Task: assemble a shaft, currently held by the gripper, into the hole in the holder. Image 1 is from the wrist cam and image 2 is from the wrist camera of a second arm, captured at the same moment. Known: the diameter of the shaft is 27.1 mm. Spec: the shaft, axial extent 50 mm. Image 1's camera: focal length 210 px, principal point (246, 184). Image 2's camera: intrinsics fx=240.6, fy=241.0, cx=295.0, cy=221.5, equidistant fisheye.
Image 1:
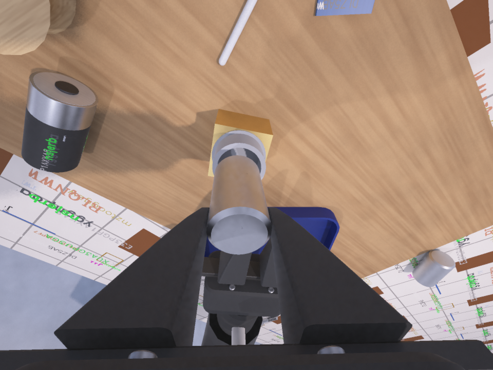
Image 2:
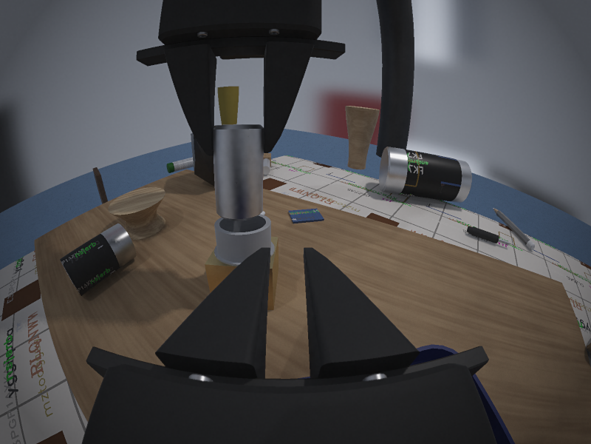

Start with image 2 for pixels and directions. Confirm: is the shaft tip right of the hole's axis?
No
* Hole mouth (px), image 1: (239, 168)
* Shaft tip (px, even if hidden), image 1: (237, 174)
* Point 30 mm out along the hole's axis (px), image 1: (239, 195)
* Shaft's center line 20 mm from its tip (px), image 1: (237, 193)
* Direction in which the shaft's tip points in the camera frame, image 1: [-0.06, -0.54, 0.84]
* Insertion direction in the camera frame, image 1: [-0.04, -0.53, 0.85]
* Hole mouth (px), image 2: (242, 222)
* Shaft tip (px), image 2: (239, 213)
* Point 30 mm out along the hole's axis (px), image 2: (240, 172)
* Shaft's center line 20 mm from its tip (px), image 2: (238, 179)
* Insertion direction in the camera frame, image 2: [-0.03, 0.92, 0.39]
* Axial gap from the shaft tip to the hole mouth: 6.2 mm
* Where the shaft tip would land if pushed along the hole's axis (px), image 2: (240, 222)
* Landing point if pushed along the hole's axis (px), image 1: (237, 169)
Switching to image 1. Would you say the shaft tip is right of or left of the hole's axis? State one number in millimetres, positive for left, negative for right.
+1.3
